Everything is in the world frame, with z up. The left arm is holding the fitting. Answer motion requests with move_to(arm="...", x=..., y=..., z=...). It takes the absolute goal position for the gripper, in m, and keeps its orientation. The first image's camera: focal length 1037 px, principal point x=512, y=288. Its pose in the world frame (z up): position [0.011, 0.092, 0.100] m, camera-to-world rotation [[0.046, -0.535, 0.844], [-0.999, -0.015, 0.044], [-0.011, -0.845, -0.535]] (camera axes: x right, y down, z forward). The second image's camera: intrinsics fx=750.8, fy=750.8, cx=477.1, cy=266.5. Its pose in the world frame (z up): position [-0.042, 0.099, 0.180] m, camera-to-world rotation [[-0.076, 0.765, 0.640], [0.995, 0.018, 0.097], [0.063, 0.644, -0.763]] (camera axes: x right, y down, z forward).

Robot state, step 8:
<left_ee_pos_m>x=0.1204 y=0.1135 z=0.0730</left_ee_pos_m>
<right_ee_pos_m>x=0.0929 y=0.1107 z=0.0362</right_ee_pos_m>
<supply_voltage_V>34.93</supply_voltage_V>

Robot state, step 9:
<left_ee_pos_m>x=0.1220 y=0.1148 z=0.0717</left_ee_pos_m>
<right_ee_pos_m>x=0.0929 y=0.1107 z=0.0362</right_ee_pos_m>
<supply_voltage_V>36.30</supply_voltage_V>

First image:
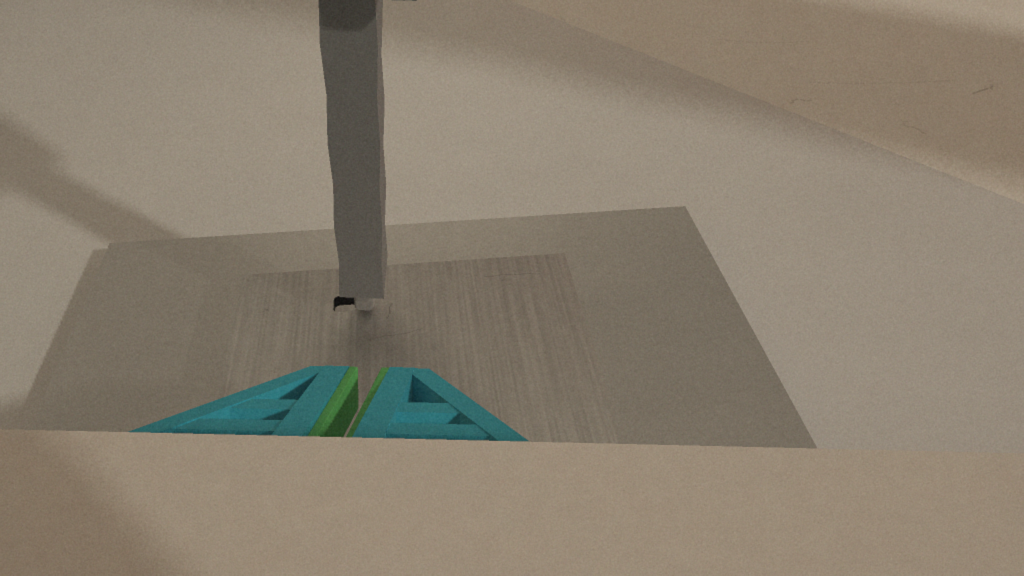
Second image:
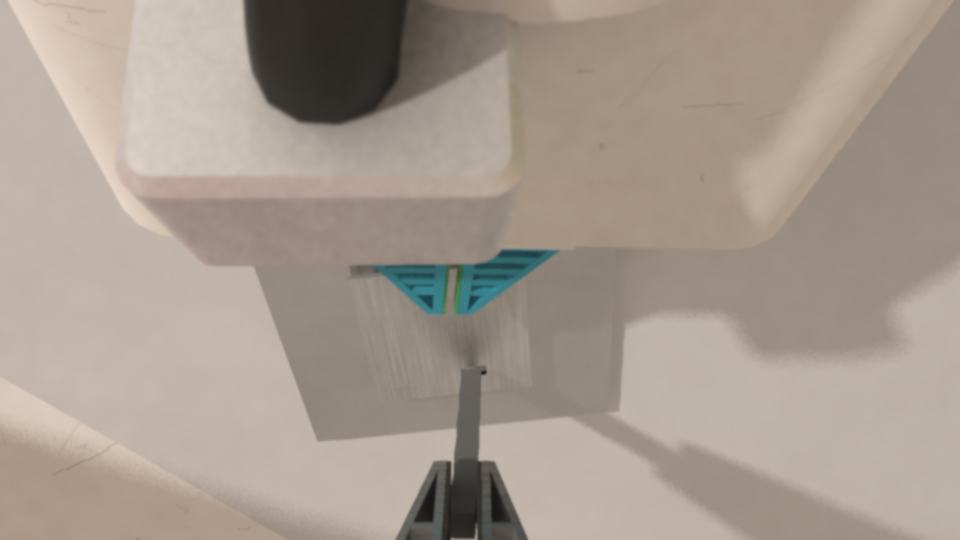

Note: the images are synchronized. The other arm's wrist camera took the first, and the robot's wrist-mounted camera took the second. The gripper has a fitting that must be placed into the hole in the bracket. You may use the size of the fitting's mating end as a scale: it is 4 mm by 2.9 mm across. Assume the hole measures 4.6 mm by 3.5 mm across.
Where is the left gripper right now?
x=0.1220 y=0.1148 z=0.0717

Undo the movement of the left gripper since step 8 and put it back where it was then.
move_to(arm="left", x=0.1204, y=0.1135, z=0.0730)
